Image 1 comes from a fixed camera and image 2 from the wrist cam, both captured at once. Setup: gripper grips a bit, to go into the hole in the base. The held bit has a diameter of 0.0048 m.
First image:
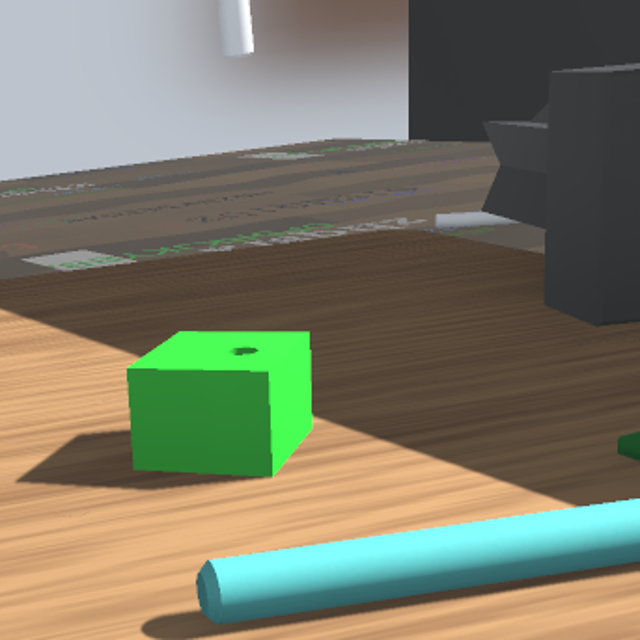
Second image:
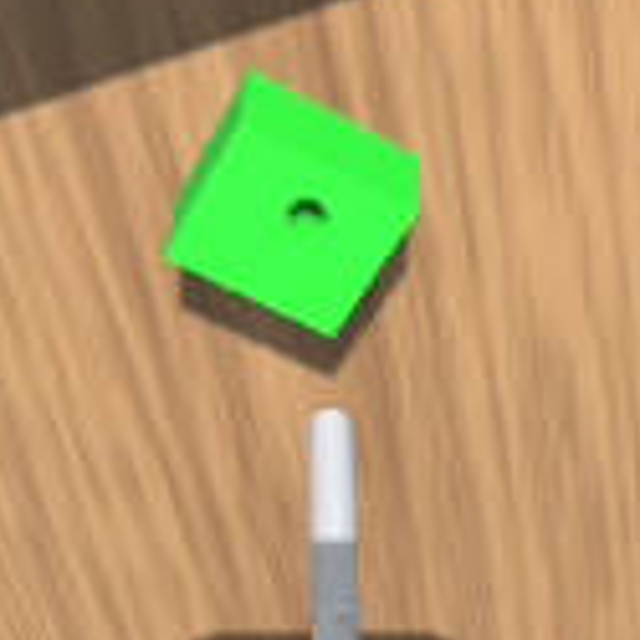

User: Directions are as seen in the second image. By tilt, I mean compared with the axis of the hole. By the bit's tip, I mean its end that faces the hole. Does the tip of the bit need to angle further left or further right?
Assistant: Further right
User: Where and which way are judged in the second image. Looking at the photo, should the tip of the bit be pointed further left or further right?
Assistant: It should be pointed further right.
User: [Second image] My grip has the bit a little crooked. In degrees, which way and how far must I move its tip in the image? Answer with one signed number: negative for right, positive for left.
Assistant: -3°
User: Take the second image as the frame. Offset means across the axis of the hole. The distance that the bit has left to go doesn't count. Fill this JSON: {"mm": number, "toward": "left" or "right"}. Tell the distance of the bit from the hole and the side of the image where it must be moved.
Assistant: {"mm": 4.2, "toward": "left"}
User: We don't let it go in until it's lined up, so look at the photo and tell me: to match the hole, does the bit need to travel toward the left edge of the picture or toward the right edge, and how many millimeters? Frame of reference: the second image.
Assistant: Toward the left edge, 4.2 mm
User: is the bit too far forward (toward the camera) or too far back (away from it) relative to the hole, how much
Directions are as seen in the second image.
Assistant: too far forward, 0.9 mm
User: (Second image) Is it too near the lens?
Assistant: Yes
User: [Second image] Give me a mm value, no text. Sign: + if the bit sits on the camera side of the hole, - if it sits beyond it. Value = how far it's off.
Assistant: 0.9
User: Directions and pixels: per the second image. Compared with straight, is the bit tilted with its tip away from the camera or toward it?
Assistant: It's tilted with its tip toward the camera.
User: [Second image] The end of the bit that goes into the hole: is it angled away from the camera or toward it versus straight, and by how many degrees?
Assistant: Toward the camera, 4°
